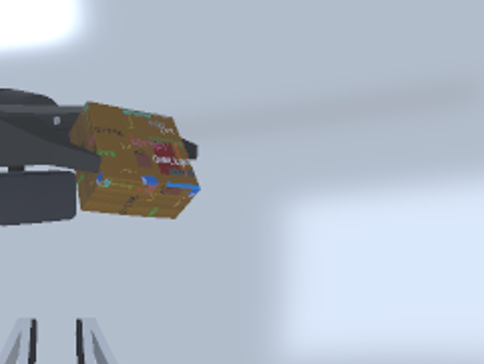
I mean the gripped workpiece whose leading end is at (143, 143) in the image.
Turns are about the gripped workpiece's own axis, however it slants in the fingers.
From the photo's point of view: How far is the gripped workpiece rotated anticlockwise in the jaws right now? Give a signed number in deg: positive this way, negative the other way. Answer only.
-17
